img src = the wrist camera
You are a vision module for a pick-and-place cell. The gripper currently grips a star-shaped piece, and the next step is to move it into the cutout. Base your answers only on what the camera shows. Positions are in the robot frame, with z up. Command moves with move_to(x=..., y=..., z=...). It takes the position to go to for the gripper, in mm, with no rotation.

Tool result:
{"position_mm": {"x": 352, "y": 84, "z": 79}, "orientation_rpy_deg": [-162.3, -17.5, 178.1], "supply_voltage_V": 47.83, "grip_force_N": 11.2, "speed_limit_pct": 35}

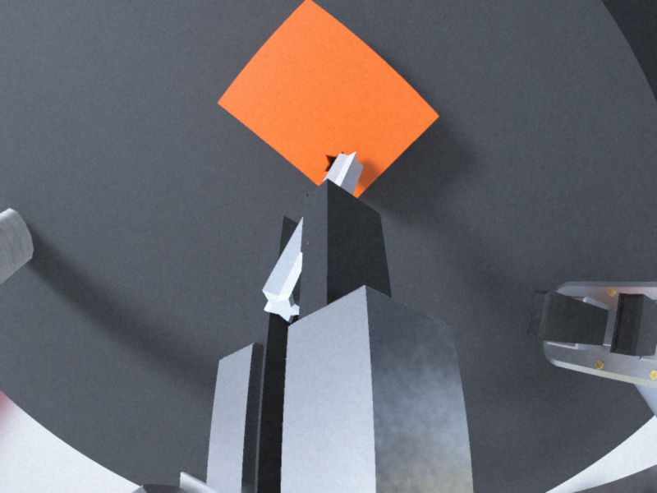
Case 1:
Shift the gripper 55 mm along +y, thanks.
move_to(x=352, y=139, z=79)
